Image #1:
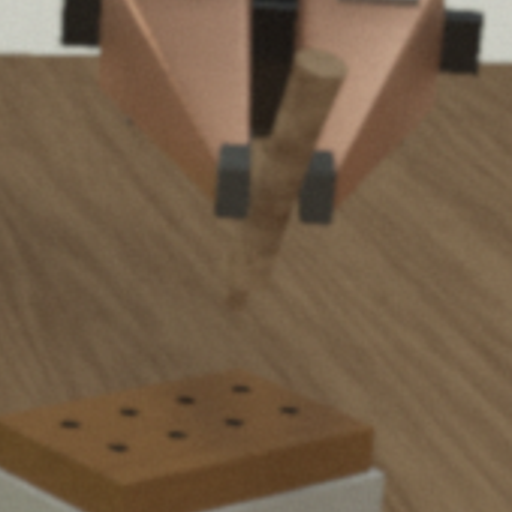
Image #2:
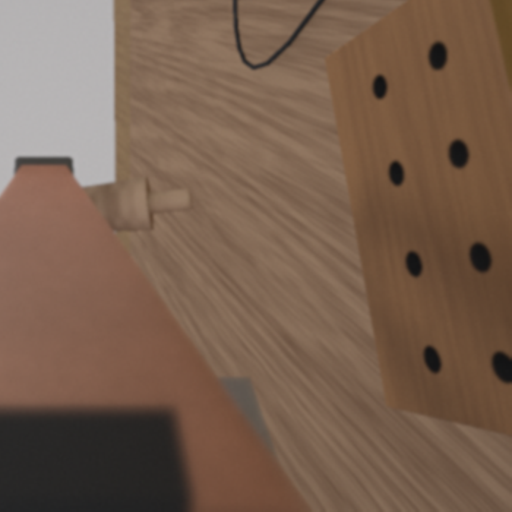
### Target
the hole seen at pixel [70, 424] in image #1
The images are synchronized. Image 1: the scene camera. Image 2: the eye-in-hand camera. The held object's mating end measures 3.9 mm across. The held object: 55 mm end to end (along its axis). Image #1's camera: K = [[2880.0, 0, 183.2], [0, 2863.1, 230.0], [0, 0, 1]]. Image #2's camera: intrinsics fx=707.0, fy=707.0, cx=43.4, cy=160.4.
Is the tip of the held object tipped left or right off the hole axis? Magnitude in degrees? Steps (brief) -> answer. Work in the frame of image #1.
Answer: Tip at [233, 305]
50 mm back along its center line: [313, 88]
If it were straight, that would be at [253, 49]
The difference has a component of 60.3 px right
At about 5.48 px/mm, that's 60.3 / 5.48 = 11.0 mm
Its rear end leans asin(11.0 / 50) = 13° that way, so its tip points left
Answer: Left, 13°
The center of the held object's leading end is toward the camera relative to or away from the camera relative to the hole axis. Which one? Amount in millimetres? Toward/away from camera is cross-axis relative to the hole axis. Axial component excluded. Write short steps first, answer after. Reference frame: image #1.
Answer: Image #1: tip at [233, 305], hole at [70, 424]
Image #2: tip at [190, 198], hole at [437, 56]
Let g be the gap along the axis, d the offset away from image #1's camera, and s the offset to the right in image #1
s ≈ 29.7 mm
In image #1 it looks 24.4 mm out along the axis: 0.94 g + 0.34 d - 0.01 s = 24.4
In image #2 it looks 38.1 mm out along the axis: 0.8 g - 0.55 d + 0.23 s = 38.1
Solving: g = 30.7 mm, d = -12.2 mm
Answer: Toward, 12.2 mm
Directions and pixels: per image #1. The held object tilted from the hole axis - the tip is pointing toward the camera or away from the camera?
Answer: Away
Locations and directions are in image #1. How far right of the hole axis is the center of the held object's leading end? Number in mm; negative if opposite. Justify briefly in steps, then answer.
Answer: Tip at [233, 305], hole at [70, 424]
Gap along the axis ≈ 30.6 mm
Pushed straight in, it lands at [221, 456]
Its miss has a component of 152.7 px right
Scale that way ≈ 5.15 px/mm
Offset = 152.7 / 5.15 = 29.7 mm
Answer: +29.7
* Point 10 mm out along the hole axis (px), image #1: [73, 376]
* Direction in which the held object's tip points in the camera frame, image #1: [-0.28, 0.80, 0.53]
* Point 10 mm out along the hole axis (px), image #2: [374, 59]
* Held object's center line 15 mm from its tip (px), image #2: [107, 207]
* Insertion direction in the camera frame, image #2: [0.99, -0.07, 0.12]
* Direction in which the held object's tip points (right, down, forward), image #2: [0.96, -0.12, -0.24]
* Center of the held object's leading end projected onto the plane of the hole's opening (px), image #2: [352, 186]
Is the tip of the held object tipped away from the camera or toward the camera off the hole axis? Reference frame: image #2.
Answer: Toward
